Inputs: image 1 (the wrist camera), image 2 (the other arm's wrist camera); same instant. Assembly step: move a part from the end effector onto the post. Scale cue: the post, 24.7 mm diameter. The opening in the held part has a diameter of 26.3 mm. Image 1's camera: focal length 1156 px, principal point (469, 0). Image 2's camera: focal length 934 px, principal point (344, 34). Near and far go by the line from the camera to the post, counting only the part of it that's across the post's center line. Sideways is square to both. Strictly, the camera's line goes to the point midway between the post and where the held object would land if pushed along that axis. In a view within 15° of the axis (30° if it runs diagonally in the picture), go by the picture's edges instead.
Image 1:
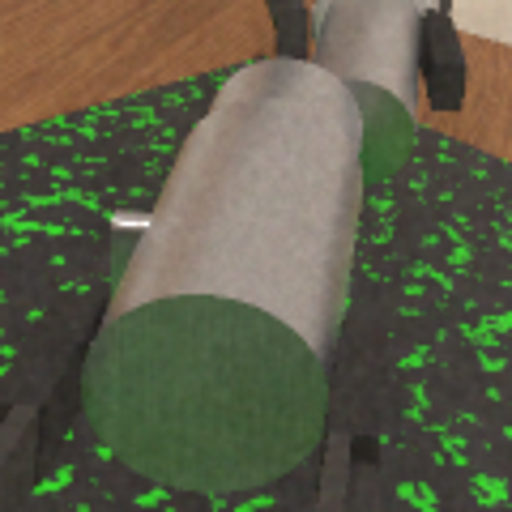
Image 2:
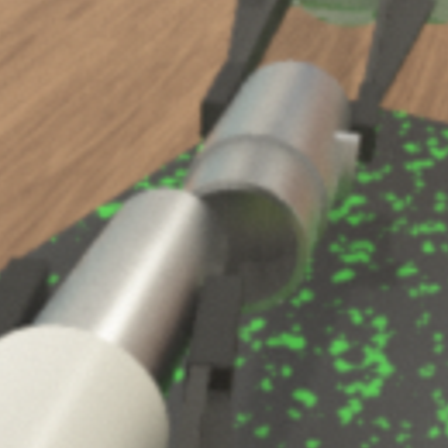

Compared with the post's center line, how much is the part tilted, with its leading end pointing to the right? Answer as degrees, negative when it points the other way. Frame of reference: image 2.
0
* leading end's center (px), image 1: (286, 126)
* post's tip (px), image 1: (353, 133)
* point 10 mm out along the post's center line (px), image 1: (349, 158)
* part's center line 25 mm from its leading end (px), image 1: (267, 191)
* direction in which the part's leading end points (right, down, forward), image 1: [-0.01, -0.37, 0.93]
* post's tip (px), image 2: (169, 243)
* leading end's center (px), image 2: (235, 247)
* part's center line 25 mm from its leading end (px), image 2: (257, 196)
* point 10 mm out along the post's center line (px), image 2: (182, 222)
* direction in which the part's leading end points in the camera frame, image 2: [-0.10, 0.25, -0.96]
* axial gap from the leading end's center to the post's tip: 1.3 mm
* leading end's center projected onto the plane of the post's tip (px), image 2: (234, 250)
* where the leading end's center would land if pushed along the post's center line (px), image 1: (287, 123)
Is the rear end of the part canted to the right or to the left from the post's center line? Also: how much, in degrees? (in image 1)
0 deg
